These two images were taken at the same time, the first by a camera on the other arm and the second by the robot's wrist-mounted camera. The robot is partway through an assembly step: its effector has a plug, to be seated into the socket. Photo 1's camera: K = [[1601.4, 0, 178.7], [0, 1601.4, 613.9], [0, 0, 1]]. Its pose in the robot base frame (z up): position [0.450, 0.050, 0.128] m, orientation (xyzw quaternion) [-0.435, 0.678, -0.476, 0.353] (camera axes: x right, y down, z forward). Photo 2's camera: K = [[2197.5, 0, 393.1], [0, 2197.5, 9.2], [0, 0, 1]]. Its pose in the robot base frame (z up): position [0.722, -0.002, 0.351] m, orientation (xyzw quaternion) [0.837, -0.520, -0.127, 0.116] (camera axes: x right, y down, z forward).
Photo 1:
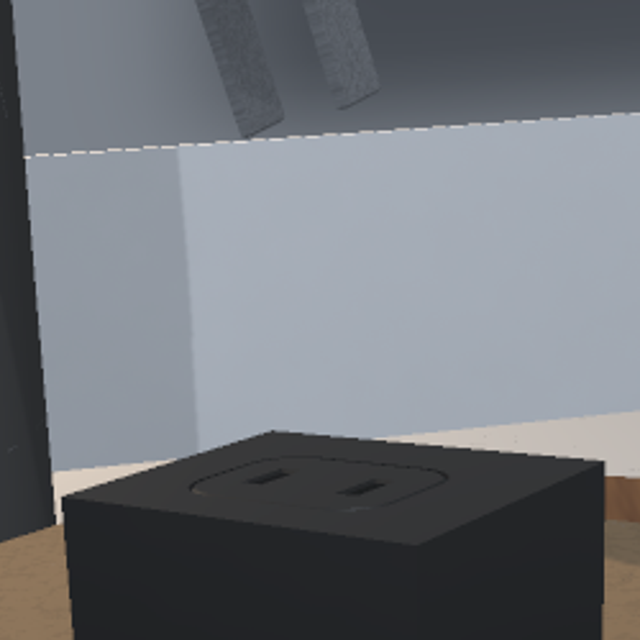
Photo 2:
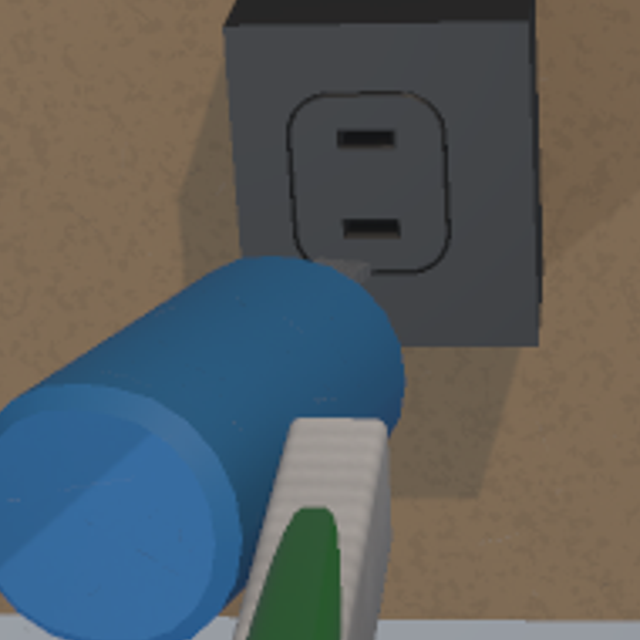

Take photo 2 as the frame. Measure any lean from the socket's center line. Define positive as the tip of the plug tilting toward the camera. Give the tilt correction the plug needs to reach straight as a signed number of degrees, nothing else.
6
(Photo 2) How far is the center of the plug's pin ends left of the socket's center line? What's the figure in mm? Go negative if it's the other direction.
-1.3
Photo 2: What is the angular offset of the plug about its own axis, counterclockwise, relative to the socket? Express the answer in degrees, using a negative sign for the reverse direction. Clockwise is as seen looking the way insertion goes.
-1
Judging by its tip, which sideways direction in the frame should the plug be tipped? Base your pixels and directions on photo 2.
Left
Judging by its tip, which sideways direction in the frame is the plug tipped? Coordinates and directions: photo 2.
Right
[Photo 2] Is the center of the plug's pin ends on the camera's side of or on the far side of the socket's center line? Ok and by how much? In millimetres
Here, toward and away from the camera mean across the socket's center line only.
Camera's side, 0.4 mm
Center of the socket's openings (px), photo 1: (317, 481)
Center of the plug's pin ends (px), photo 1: (310, 116)
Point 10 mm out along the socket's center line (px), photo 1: (314, 391)
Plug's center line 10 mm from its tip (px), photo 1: (279, 19)
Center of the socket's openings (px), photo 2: (368, 184)
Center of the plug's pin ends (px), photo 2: (346, 319)
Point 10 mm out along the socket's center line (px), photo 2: (360, 216)
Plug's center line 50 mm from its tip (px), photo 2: (161, 469)
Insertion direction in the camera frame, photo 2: [0.09, -0.33, 0.94]
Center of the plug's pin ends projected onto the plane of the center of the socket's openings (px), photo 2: (379, 184)
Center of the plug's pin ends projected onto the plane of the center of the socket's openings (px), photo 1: (324, 479)
